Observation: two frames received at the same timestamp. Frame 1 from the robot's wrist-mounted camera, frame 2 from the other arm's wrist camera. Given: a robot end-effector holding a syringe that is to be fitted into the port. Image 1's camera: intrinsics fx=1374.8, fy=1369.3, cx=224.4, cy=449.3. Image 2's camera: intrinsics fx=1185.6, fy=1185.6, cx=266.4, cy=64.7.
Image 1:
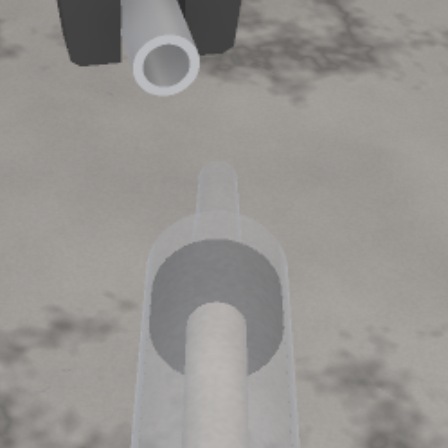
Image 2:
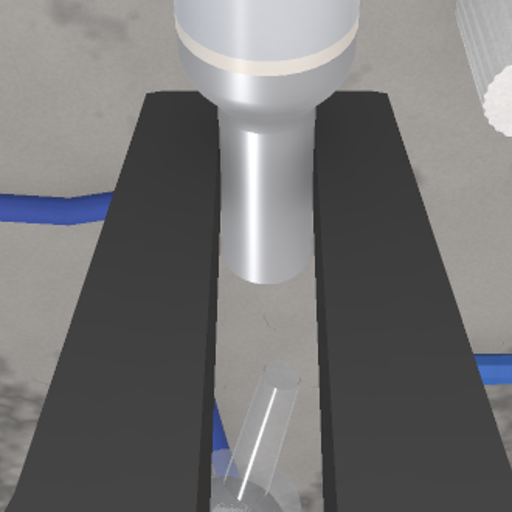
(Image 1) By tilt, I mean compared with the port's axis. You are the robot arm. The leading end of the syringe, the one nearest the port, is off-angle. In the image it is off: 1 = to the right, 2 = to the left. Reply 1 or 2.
1
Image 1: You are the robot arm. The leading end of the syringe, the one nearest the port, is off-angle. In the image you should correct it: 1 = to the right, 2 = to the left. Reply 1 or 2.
2
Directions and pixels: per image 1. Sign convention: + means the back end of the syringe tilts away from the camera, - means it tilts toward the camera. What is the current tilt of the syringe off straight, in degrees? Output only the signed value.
-11
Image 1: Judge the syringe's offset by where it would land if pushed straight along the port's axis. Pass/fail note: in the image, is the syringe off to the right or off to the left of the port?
Off to the right
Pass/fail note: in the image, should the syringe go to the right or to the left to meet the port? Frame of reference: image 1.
To the left
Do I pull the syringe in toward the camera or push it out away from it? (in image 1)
Pull it in toward the camera, 2 mm.
